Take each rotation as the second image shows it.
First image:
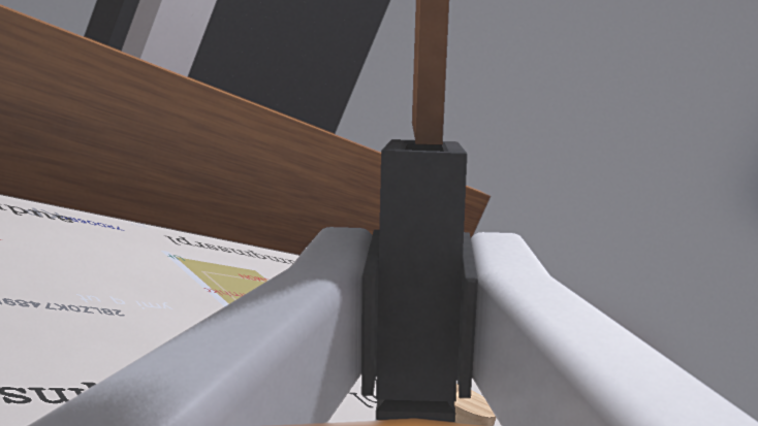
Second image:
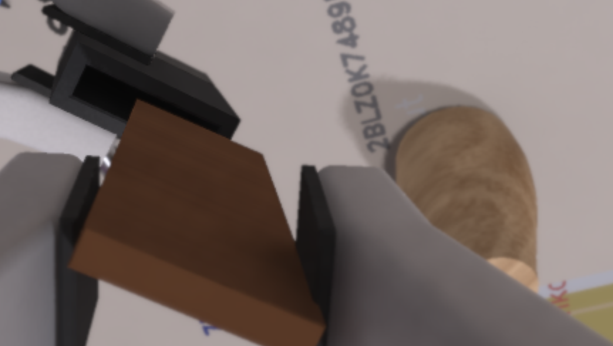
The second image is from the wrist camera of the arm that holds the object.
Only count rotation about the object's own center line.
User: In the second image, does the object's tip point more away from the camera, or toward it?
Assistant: Away
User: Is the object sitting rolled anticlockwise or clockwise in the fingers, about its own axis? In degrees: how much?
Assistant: Clockwise, 21°
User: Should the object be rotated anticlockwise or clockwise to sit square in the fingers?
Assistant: Anticlockwise
